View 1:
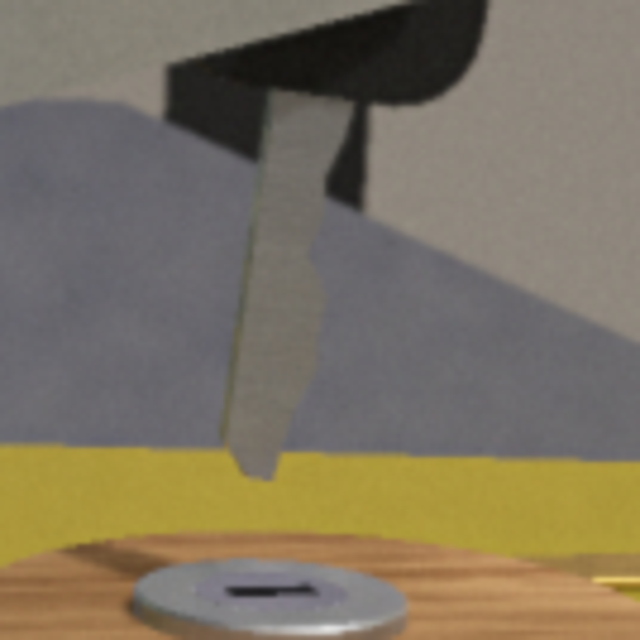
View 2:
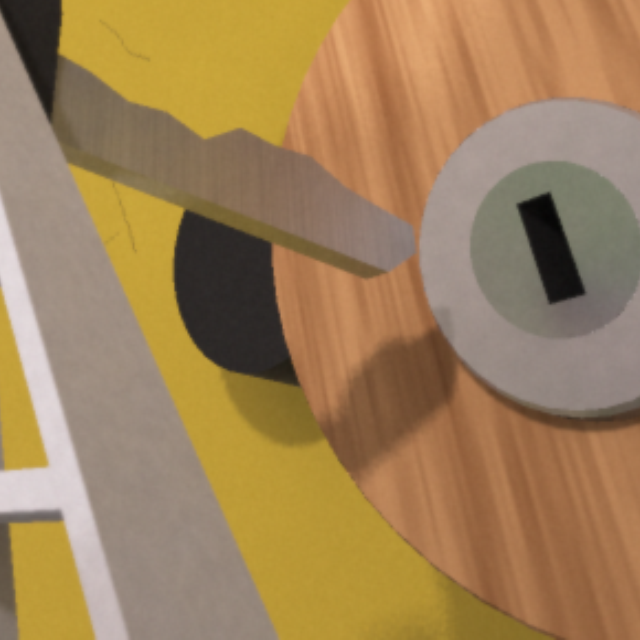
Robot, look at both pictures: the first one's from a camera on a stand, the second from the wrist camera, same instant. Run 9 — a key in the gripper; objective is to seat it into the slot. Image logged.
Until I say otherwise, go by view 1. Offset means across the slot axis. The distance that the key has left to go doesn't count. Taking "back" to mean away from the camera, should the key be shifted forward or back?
forward
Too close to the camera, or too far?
Too far.
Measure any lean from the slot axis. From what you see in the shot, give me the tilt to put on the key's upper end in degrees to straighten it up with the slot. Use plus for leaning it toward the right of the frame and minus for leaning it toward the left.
-6°
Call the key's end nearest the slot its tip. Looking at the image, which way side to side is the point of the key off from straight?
Left
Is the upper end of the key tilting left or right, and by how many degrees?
Right, 6 degrees
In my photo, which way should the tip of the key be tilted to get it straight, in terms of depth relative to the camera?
Away from the camera
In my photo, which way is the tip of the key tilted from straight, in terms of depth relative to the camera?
Toward the camera
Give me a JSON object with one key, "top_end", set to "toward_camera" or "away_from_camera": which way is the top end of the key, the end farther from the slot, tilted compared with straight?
{"top_end": "away_from_camera"}
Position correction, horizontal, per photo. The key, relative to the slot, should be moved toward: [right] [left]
Right
